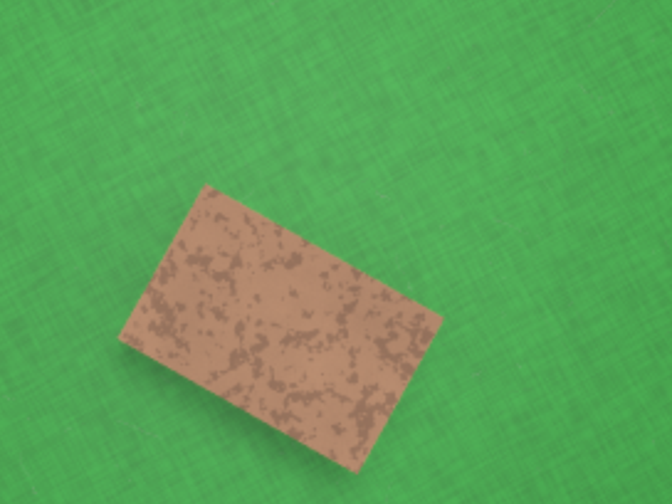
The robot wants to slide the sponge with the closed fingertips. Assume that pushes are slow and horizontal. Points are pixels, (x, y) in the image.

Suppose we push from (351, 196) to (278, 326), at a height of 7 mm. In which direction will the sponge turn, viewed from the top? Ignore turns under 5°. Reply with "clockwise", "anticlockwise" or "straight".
straight
